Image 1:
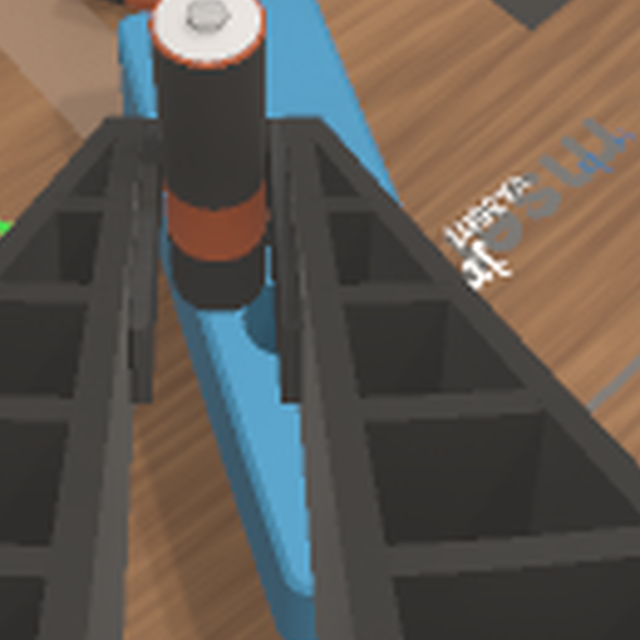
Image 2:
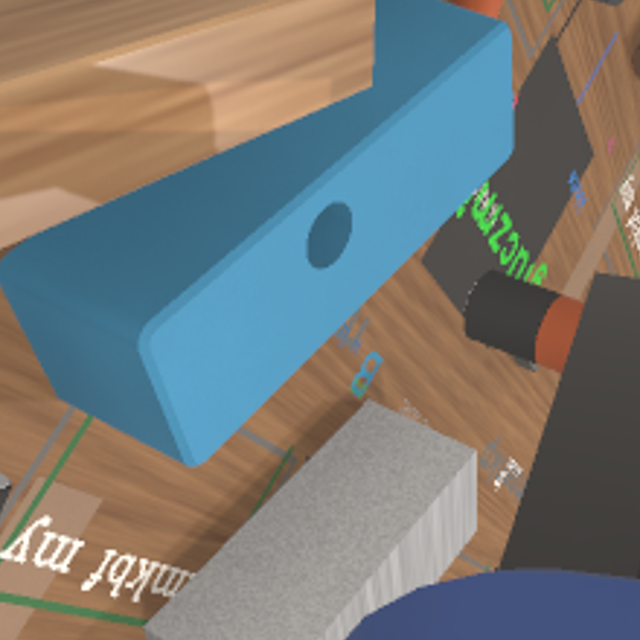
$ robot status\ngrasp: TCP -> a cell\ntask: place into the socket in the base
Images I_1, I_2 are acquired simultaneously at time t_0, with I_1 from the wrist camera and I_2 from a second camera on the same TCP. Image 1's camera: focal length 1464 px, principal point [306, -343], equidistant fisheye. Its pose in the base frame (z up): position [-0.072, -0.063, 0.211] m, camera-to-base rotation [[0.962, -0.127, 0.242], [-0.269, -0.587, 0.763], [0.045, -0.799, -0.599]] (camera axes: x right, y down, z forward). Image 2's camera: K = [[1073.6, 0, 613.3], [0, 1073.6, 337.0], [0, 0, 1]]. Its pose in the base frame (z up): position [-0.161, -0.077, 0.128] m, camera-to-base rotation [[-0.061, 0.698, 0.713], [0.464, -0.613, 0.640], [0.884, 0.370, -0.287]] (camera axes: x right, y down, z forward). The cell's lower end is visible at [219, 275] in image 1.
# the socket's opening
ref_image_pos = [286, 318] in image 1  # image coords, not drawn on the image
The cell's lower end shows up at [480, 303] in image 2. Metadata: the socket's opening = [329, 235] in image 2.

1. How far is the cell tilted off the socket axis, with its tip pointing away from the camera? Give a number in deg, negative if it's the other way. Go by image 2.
-1

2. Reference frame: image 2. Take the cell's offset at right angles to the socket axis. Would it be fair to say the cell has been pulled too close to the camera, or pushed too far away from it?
pulled

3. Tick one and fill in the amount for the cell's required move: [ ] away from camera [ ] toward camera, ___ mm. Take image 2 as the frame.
Away from camera, 16.3 mm
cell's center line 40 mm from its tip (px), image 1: [208, 48]
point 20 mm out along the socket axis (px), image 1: [292, 247]
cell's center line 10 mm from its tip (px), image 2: [542, 326]
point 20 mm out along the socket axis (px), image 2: [429, 277]
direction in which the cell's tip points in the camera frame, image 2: [-0.90, -0.33, 0.27]
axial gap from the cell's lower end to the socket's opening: 37.3 mm
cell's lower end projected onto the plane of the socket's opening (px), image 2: [273, 215]
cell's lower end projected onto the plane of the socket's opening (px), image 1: [220, 407]
